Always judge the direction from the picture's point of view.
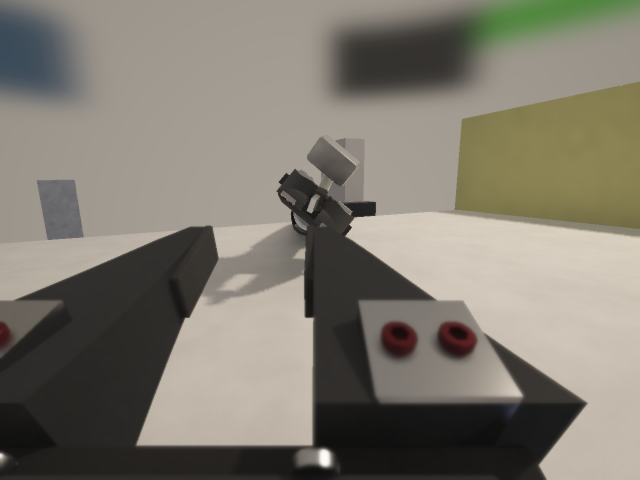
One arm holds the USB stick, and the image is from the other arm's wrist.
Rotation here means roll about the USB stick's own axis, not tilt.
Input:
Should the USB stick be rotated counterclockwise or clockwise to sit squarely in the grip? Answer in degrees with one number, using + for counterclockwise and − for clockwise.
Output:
-16
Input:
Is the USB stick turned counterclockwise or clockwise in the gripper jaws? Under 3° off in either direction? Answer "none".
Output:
counterclockwise
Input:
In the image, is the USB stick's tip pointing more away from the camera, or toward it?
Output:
toward
